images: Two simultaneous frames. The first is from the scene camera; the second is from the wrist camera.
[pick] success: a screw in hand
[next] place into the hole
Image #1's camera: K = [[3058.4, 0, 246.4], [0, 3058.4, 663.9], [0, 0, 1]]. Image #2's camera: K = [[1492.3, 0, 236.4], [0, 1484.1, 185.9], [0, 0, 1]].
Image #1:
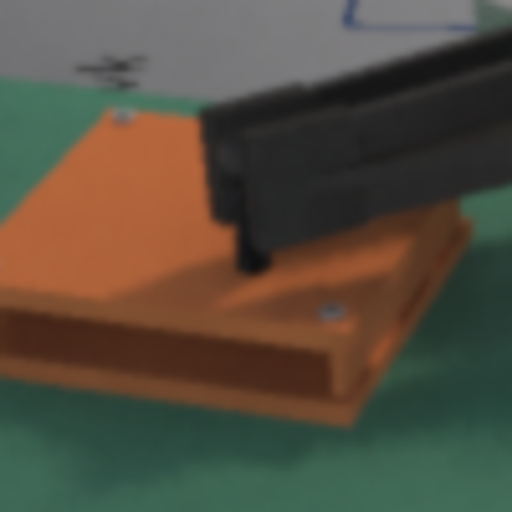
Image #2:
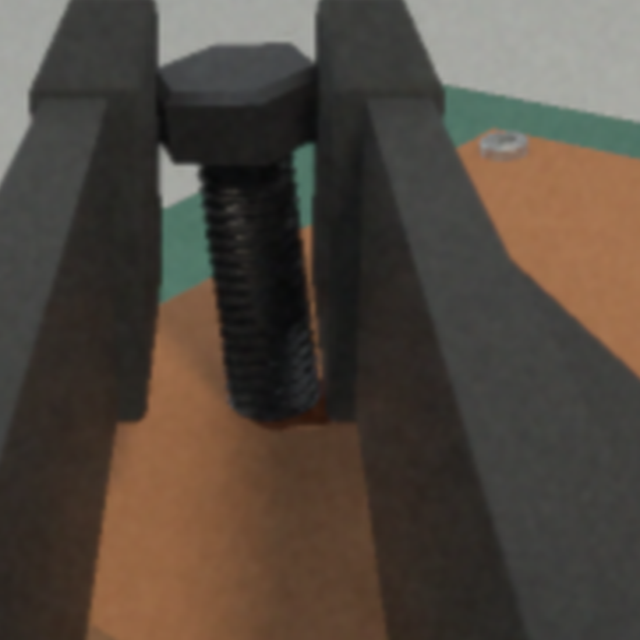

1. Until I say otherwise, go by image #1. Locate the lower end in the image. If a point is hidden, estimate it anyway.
(253, 268)

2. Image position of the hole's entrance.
(252, 264)

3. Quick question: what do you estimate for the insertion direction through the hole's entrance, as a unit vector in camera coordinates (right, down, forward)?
[0.03, 0.83, 0.55]

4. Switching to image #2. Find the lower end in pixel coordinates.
(274, 399)

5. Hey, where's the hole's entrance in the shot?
(297, 403)

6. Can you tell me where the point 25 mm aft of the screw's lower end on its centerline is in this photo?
(240, 122)

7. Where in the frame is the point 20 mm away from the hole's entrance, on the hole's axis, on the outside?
(272, 183)

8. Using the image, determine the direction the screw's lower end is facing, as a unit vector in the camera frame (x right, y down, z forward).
[0.12, 0.91, 0.39]

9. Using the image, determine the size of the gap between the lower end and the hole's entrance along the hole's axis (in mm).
0.2 mm

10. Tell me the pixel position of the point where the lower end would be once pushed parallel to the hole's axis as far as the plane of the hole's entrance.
(274, 400)

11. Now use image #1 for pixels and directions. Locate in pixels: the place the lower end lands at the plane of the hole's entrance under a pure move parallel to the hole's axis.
(253, 269)

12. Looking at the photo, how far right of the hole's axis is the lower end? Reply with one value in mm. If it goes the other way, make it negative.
0.1

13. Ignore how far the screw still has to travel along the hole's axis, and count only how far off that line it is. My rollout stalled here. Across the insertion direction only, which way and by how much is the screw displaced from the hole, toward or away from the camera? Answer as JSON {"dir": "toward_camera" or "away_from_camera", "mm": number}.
{"dir": "toward_camera", "mm": 2.0}
